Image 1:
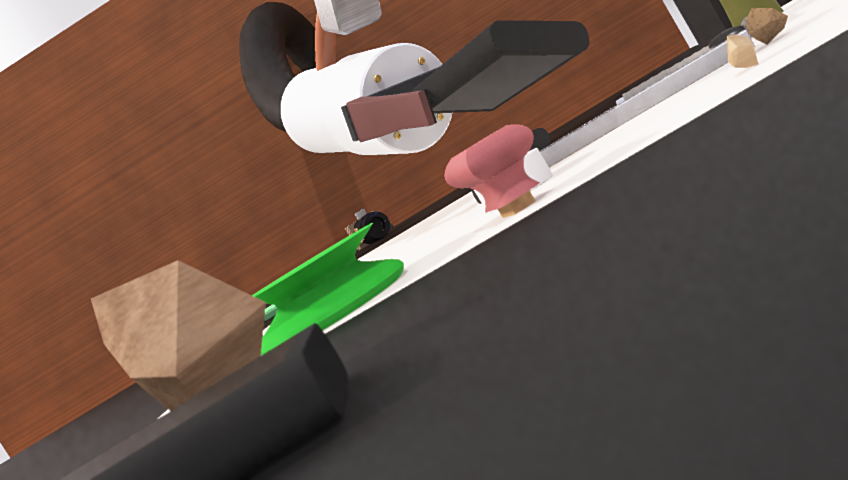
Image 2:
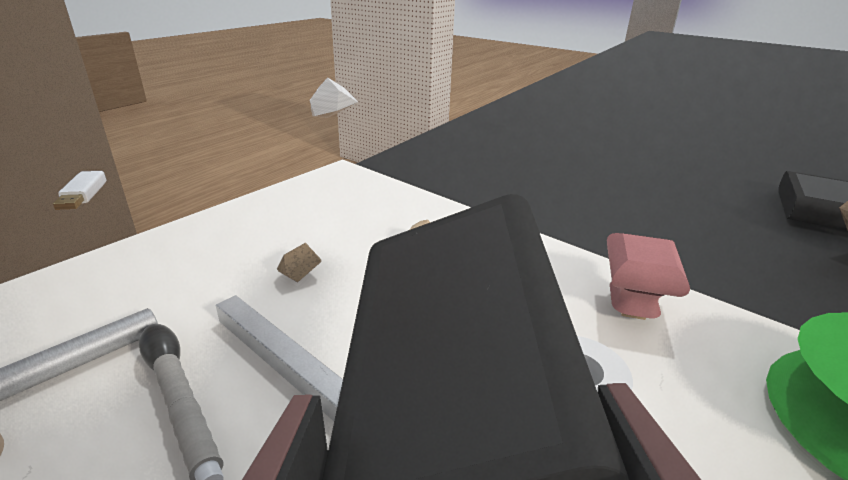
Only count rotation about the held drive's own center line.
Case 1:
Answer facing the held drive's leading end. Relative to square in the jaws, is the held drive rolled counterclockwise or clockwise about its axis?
clockwise
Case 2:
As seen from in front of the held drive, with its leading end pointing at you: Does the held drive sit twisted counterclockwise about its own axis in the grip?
no
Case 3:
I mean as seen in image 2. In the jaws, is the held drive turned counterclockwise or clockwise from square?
counterclockwise
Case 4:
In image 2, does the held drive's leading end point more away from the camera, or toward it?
away
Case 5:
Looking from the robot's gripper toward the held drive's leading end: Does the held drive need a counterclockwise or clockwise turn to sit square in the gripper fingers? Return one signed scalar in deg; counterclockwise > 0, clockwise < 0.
-19
